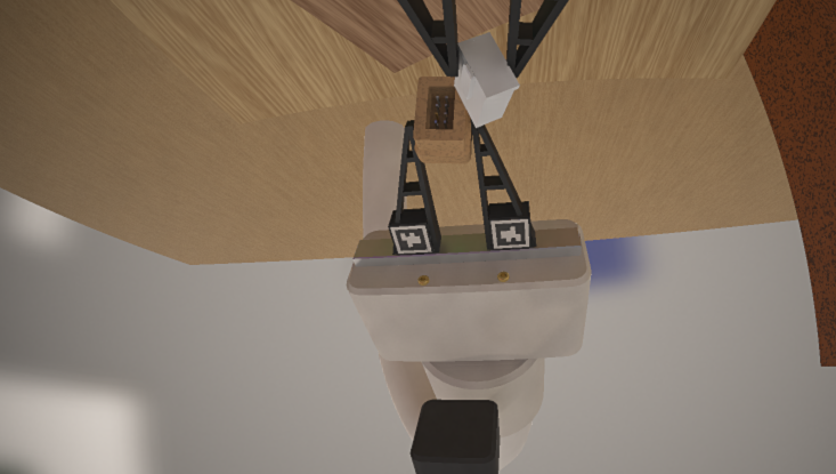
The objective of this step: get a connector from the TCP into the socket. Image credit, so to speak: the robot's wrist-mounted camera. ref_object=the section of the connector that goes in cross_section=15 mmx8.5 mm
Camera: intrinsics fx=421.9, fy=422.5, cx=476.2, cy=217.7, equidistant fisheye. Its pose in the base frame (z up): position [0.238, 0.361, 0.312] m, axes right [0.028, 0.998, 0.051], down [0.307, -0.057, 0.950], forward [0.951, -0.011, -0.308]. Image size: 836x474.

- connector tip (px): x=477, y=101
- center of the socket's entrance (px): x=440, y=107
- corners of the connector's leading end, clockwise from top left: x=454, y=85, x=479, y=75, x=501, y=117, x=475, y=128
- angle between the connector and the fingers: 14°
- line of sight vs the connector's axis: 24°
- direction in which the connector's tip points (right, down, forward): [-0.11, 0.13, 0.99]
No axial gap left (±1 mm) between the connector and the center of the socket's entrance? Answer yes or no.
no
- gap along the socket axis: 13.4 mm
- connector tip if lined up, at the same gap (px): x=436, y=89
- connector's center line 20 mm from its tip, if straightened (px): x=476, y=69
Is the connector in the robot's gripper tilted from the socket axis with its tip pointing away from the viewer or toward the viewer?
away
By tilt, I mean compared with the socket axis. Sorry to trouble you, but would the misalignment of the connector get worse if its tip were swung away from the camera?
Yes
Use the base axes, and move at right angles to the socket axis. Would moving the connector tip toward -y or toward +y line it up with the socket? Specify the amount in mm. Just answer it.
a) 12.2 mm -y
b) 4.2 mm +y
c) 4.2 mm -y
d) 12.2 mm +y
a
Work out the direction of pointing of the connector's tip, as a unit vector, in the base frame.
[0.98, -0.12, -0.18]
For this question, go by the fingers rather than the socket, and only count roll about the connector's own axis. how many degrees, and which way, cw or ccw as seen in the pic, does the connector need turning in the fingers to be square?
28° cw
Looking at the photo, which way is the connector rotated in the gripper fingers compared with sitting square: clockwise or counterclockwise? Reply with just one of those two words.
counterclockwise
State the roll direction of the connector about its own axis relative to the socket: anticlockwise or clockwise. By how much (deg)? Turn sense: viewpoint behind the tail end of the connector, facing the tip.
anticlockwise, 28°
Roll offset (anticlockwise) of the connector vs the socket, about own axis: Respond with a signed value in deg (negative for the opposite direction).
28
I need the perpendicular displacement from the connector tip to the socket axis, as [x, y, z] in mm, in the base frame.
[-0.8, -12.2, -4.7]
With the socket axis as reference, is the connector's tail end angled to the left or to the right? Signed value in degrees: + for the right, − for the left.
7
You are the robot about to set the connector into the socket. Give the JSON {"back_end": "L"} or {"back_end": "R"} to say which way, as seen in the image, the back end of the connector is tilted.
{"back_end": "R"}
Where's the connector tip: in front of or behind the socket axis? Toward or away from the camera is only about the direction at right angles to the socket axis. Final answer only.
in front
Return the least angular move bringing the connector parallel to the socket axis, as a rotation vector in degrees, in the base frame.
[1, -1, 7]
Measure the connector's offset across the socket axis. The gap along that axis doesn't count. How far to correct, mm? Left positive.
11.7 mm
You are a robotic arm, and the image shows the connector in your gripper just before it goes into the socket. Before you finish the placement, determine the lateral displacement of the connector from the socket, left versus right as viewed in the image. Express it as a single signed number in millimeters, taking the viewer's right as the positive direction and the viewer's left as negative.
+11.7 mm
